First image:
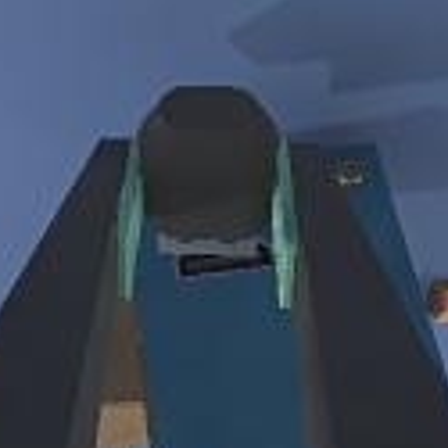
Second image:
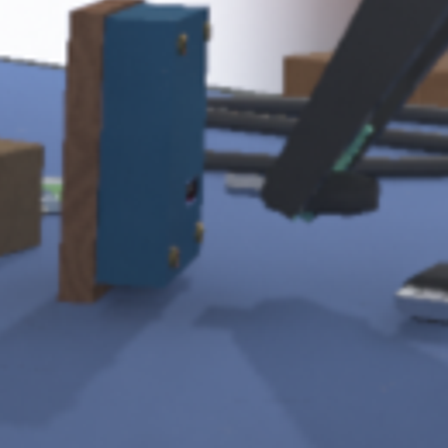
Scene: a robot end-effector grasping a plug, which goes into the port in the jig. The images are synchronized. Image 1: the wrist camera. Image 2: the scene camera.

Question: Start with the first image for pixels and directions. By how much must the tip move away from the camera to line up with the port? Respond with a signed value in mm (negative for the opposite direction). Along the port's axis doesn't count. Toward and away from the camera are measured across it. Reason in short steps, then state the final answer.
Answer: The first image: tip at (207, 241), port at (224, 257)
The second image: tip at (230, 185), port at (191, 190)
Let g be the gap along the axis, d the offset away from the first image's camera, and s the offset to the right in the first image
s ≈ -2.5 mm
In the first image it looks 2.2 mm out along the axis: 0.47 g + 0.88 d + 0.01 s = 2.2
In the second image it looks 8.5 mm out along the axis: 0.98 g - 0.18 s = 8.5
Solving: g = 8.2 mm, d = -1.9 mm
Answer: 1.9
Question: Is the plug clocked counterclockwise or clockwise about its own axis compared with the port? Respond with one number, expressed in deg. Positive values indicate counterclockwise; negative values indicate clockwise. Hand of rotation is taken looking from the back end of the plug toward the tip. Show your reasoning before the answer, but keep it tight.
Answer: Across its tip, its midline runs from (159, 240) to (255, 243)
Matched to the port, that would run from (159, 248) to (254, 235)
So it's rolled about 11° clockwise
Answer: -11
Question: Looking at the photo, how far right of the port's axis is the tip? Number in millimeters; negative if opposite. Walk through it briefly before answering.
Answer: Tip at (207, 241), port at (224, 257)
Gap along the axis ≈ 8.3 mm
Pushed straight in, it lands at (208, 268)
Its miss has a component of 16.2 px left
Scale that way ≈ 6.59 px/mm
Offset = 16.2 / 6.59 = 2.5 mm
Answer: -2.5
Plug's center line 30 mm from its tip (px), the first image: (208, 123)
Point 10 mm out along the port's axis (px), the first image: (223, 224)
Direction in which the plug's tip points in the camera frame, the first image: [0.07, 0.58, 0.81]
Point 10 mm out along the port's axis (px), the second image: (235, 193)
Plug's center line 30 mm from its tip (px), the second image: (362, 194)
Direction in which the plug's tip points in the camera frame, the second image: [-0.98, -0.06, 0.21]
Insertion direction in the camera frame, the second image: [-0.98, -0.06, 0.19]
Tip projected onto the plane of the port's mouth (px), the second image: (194, 182)
